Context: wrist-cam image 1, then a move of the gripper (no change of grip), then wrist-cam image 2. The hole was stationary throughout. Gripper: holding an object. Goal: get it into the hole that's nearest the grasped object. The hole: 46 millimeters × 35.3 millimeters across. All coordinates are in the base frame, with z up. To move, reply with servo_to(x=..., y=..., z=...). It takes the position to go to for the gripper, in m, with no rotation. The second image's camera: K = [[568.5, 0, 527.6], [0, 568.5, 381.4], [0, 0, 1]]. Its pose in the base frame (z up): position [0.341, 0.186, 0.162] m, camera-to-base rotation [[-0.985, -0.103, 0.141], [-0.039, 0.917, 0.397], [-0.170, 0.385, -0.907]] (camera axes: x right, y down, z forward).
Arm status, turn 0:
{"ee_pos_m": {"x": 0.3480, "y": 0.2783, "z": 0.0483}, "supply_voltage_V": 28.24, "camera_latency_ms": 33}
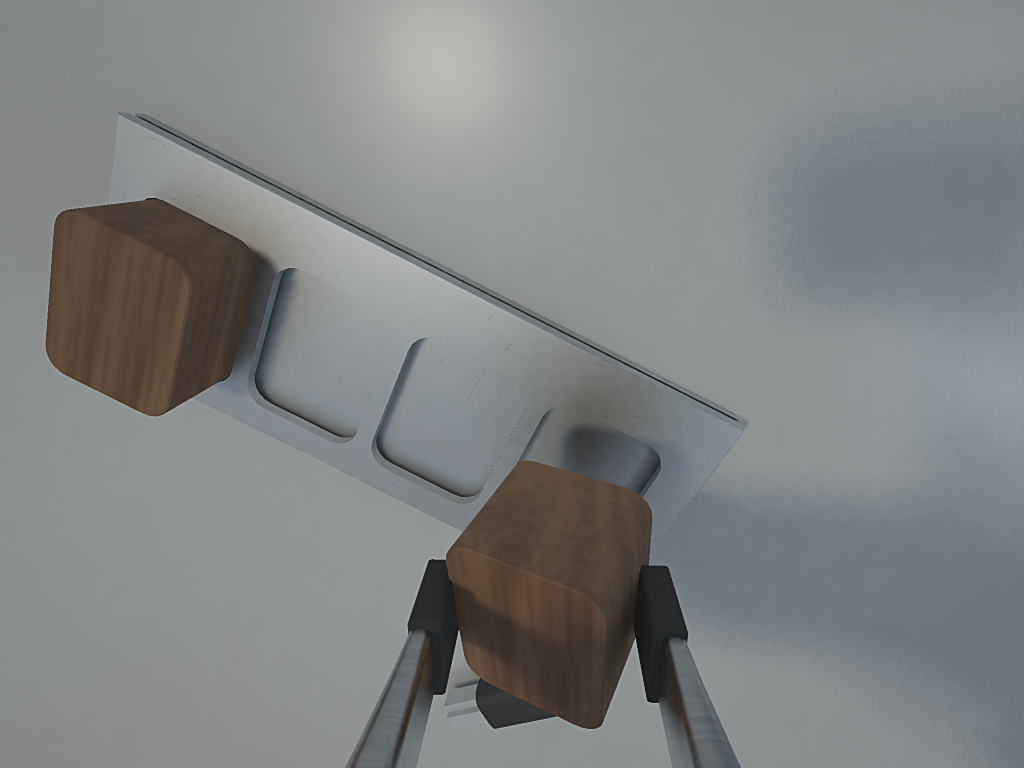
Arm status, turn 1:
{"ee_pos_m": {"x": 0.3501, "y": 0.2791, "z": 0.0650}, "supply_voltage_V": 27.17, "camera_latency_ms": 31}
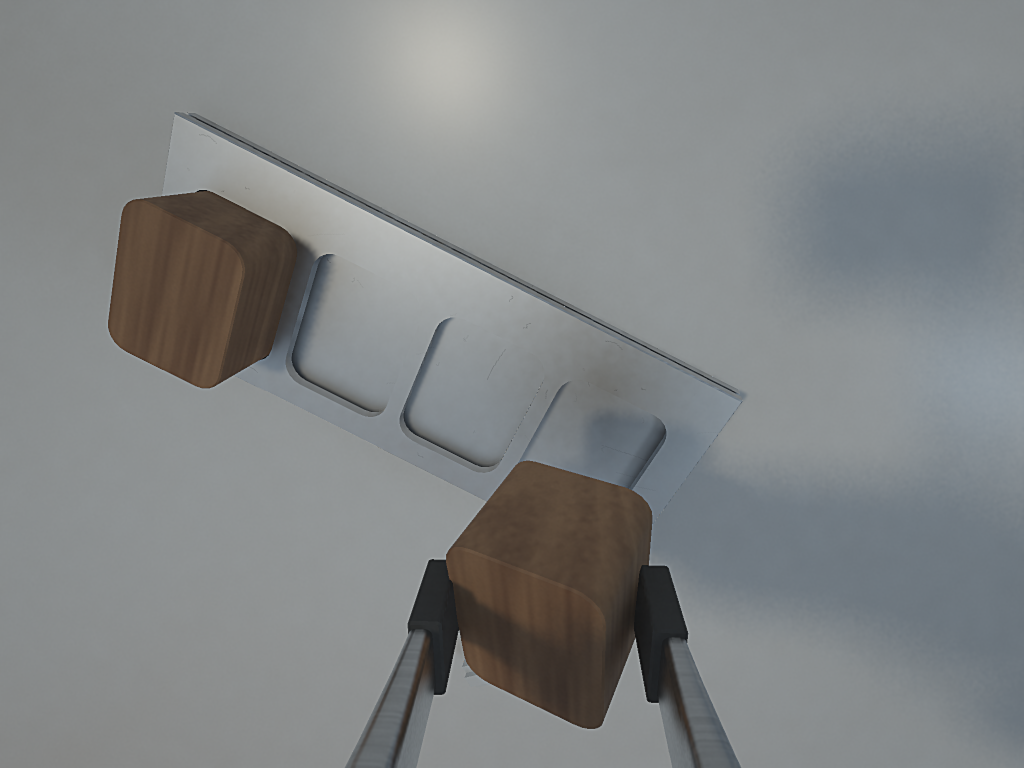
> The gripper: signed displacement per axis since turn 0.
{"x": 0.0021, "y": 0.0008, "z": 0.0167}
